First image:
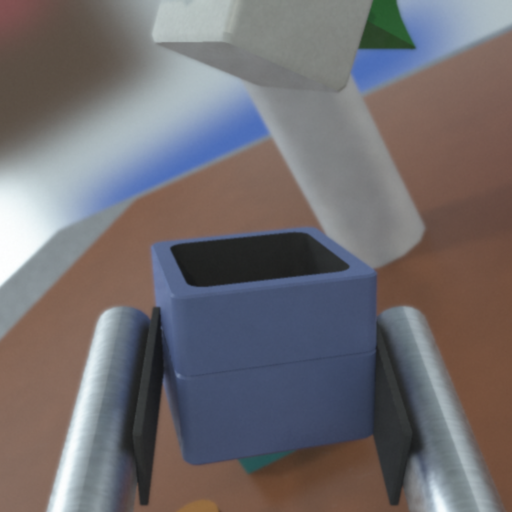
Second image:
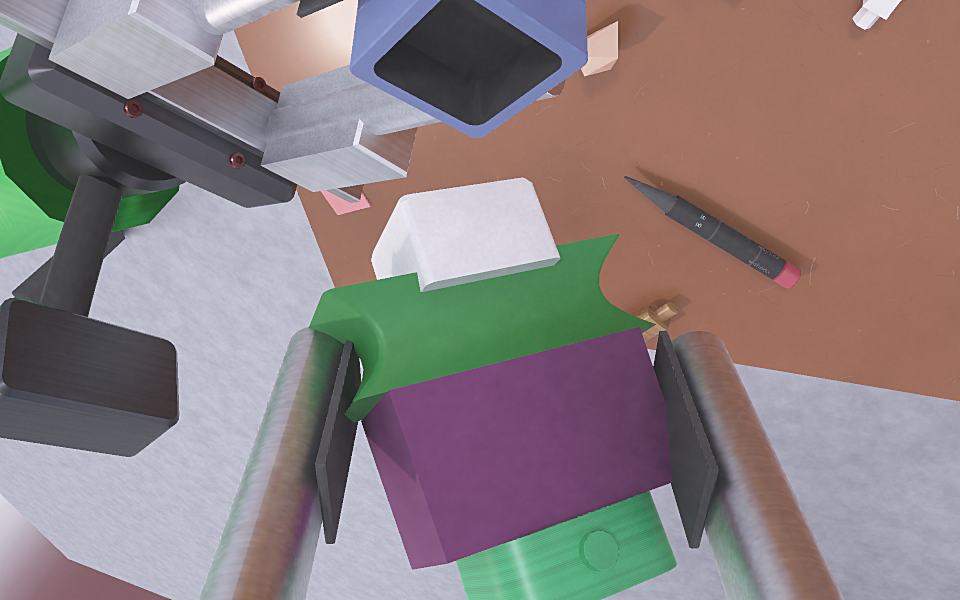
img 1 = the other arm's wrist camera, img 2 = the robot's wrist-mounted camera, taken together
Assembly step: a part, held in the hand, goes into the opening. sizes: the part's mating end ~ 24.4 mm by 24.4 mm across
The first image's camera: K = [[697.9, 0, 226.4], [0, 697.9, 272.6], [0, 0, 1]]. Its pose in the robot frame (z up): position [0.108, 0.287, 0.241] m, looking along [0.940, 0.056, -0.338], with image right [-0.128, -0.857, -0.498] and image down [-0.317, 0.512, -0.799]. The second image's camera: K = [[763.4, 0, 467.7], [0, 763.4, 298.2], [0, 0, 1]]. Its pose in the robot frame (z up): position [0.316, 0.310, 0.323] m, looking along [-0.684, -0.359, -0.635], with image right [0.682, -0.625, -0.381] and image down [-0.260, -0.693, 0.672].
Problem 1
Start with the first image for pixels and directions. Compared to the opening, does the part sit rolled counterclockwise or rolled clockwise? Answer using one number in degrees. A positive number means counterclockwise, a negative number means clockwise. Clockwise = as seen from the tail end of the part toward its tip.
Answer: +21

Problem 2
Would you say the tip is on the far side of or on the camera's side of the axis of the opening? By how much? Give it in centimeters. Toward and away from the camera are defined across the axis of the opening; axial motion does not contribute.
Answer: 0.28 cm to the camera's side

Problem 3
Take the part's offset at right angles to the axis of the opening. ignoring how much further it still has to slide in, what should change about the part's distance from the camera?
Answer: make it farther

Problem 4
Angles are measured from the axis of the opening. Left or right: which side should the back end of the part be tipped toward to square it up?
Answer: Left

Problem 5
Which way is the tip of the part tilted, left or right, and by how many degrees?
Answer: Left, 19 degrees

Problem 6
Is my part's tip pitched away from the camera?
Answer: No.

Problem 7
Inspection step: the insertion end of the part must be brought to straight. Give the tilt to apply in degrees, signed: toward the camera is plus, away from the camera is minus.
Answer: -11°

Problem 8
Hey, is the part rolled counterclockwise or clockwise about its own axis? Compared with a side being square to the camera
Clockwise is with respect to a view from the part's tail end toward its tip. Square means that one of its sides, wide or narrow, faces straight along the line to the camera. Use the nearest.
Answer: Counterclockwise

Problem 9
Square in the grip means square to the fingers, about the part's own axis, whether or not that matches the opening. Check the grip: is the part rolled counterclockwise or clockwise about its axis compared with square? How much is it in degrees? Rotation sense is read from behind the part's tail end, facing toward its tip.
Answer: 19° clockwise
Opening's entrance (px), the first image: [253, 256]
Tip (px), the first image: [244, 67]
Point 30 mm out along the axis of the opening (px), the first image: [246, 83]
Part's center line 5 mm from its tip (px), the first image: [253, 36]
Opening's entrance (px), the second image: [466, 66]
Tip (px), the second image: [446, 217]
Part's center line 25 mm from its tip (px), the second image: [491, 348]
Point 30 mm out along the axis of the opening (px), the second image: [460, 199]
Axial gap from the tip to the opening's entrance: 3.27 cm
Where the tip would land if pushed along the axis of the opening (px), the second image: [454, 72]
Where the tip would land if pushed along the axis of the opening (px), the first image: [253, 260]
